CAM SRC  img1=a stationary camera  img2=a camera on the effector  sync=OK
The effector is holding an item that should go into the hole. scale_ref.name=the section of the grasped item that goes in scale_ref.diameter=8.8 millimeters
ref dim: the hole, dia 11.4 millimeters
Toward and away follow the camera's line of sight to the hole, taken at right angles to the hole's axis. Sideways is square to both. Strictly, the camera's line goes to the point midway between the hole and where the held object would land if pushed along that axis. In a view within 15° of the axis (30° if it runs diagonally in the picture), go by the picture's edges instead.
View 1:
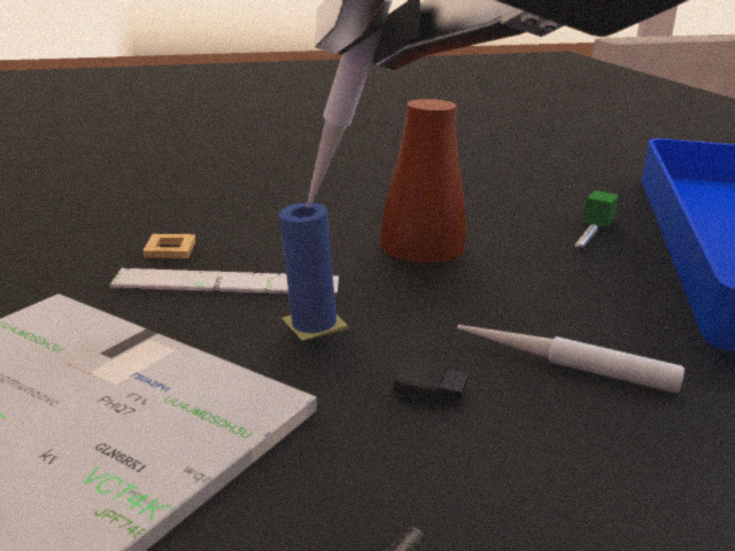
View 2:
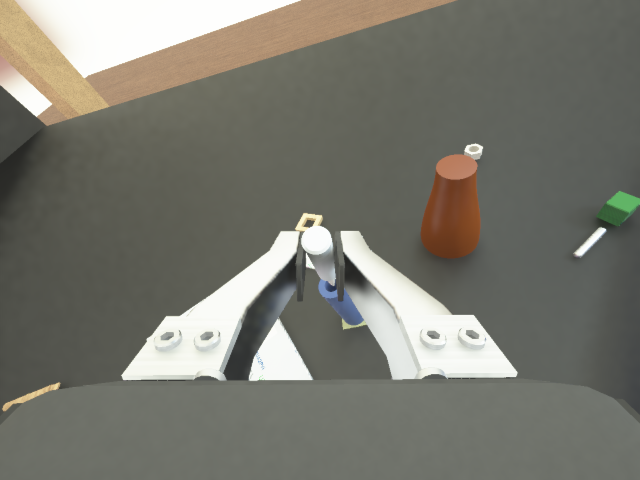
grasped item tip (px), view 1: [308, 206]
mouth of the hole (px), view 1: [303, 212]
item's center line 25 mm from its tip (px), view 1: [324, 157]
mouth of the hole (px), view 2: [332, 284]
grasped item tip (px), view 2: [333, 284]
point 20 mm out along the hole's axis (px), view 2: [321, 270]
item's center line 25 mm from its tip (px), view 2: [330, 277]
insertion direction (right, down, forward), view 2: [0.37, 0.57, 0.73]
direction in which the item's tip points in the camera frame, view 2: [0.10, 0.34, 0.94]
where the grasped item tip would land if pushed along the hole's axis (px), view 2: [334, 286]
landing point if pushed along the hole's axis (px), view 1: [309, 212]
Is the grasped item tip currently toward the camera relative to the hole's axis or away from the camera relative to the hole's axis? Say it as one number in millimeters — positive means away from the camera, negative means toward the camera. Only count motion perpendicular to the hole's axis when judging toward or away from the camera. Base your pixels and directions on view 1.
-1.5
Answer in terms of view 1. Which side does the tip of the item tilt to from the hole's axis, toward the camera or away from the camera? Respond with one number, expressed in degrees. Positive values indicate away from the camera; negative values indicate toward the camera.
13
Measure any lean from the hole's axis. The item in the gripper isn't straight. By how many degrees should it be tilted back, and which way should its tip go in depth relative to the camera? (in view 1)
13°, tip toward the camera
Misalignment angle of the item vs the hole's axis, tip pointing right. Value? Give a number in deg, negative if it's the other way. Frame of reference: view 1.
-20
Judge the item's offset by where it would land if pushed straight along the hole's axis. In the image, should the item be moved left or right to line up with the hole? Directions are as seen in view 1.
Left
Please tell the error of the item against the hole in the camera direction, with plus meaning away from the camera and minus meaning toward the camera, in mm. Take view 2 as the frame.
-2.8 mm
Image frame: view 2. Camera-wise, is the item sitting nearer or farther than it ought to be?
nearer
